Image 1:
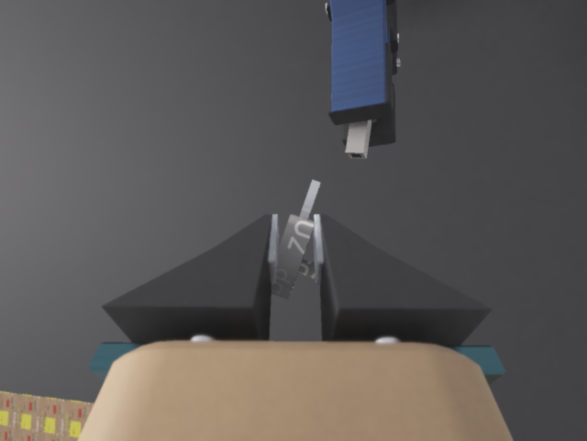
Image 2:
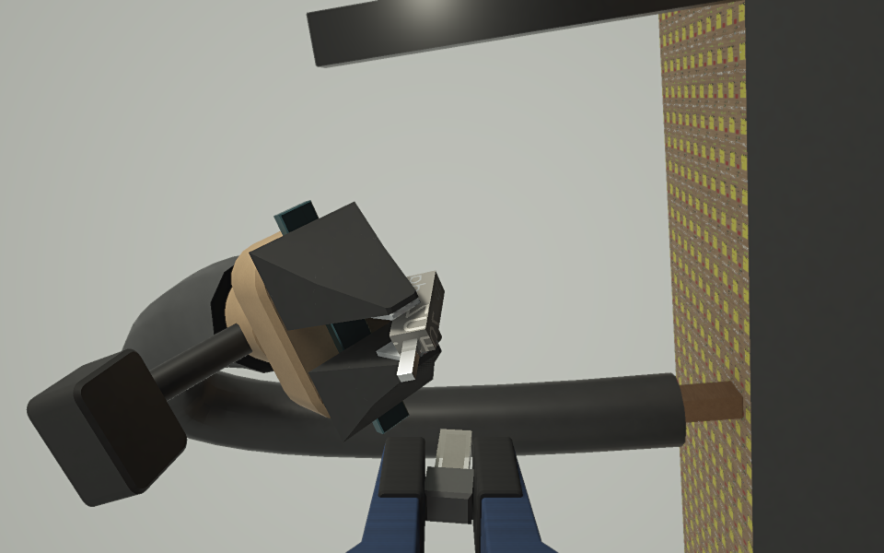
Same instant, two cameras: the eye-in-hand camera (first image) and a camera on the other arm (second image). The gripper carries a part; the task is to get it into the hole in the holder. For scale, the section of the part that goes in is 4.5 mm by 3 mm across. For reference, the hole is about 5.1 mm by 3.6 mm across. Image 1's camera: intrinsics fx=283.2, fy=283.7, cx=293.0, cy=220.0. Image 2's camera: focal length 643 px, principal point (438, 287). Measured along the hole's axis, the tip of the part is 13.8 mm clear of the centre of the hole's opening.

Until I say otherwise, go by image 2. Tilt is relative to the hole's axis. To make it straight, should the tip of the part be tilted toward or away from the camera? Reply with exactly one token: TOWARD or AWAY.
TOWARD

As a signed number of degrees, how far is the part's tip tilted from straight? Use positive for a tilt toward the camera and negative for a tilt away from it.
-11°

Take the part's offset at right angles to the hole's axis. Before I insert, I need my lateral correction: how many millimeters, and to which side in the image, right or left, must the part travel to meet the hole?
16.3 mm, right

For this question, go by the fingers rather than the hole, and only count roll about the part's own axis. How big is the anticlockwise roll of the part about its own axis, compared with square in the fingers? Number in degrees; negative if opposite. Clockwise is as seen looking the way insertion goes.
6

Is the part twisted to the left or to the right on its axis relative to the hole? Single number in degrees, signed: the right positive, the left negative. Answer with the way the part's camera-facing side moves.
-18

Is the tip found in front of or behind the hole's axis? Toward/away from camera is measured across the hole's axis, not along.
in front

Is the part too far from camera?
No

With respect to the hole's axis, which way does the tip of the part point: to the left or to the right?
right

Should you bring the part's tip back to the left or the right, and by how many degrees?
The left, 2°
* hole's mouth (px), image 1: (356, 155)
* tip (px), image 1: (316, 181)
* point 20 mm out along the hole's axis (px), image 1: (348, 207)
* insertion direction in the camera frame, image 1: [0.15, -0.99, 0.02]
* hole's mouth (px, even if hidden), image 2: (456, 439)
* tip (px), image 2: (406, 377)
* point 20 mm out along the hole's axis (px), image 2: (462, 393)
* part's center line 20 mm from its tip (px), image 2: (415, 328)
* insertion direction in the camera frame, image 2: [-0.11, 0.46, -0.88]
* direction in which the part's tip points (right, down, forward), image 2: [-0.10, 0.63, -0.77]
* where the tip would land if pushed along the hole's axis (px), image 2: (398, 408)
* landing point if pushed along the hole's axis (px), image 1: (322, 142)

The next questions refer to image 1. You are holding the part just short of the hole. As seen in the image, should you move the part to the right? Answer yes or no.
Yes

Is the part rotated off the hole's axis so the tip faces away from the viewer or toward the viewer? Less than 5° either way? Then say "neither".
neither

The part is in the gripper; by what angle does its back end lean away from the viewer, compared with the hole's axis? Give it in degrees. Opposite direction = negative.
3
